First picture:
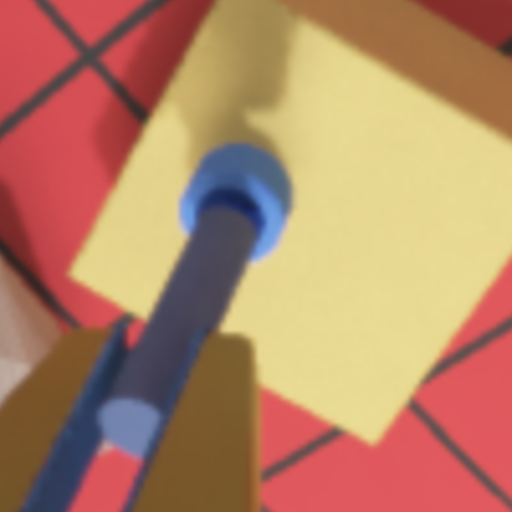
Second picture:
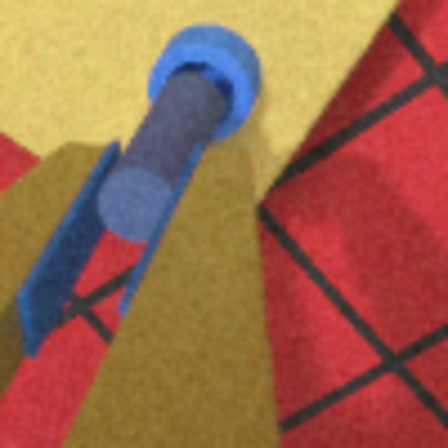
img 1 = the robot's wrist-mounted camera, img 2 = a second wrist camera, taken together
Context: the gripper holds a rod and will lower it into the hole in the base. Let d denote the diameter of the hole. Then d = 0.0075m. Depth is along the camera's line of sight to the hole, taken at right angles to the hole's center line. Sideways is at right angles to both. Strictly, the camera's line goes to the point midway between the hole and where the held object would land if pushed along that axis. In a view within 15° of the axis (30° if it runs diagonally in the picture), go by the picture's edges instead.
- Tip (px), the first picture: (225, 234)
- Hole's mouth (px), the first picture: (229, 219)
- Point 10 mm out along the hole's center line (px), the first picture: (206, 268)
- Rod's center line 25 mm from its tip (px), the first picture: (151, 395)
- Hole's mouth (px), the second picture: (199, 94)
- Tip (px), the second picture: (190, 104)
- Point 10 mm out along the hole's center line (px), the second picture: (179, 132)
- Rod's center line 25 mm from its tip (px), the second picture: (146, 187)
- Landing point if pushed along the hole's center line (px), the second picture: (196, 93)
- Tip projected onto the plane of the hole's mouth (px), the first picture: (232, 220)
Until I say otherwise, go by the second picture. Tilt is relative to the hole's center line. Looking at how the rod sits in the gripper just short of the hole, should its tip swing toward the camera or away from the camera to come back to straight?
Its tip should swing 6° toward the camera.
